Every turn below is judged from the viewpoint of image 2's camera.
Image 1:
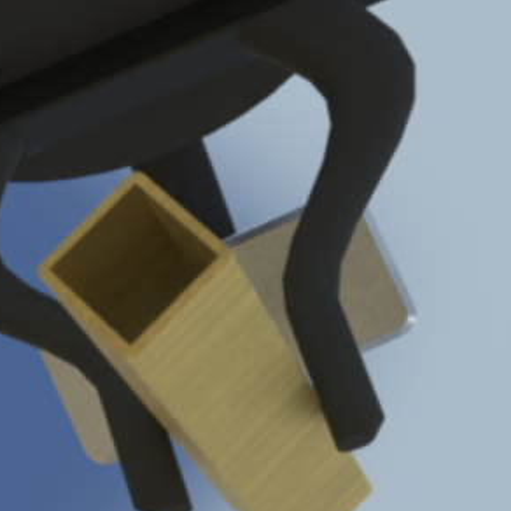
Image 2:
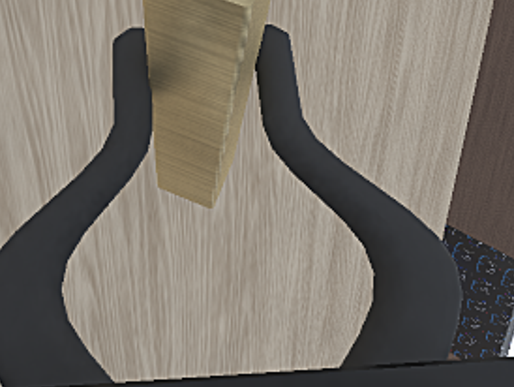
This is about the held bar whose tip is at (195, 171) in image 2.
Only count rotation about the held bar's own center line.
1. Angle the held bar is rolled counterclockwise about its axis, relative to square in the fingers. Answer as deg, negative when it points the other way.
-26
